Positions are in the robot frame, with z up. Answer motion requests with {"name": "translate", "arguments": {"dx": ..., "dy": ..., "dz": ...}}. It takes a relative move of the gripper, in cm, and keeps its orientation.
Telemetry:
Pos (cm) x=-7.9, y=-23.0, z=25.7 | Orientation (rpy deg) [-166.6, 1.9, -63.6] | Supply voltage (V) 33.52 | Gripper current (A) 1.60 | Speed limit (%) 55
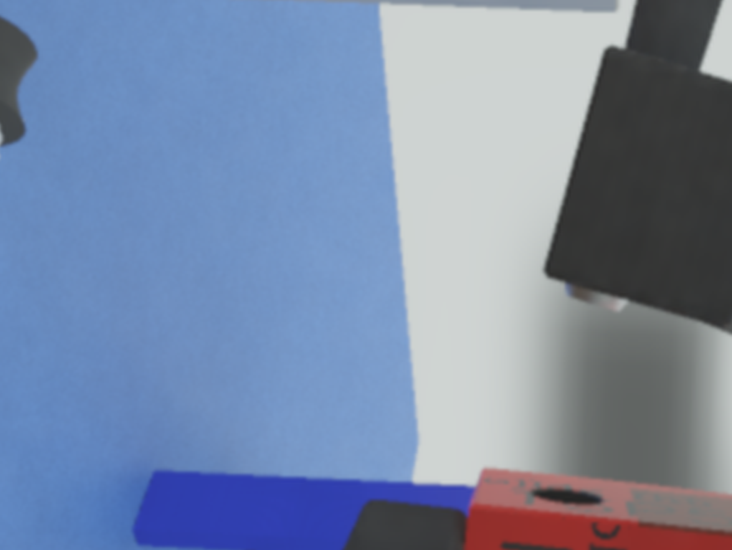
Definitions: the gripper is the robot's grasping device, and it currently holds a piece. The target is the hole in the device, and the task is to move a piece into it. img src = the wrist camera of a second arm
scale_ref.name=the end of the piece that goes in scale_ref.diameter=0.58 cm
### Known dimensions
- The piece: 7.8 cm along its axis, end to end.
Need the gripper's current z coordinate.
25.7
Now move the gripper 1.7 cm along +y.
{"name": "translate", "arguments": {"dx": 0.0, "dy": 1.7, "dz": 0.0}}
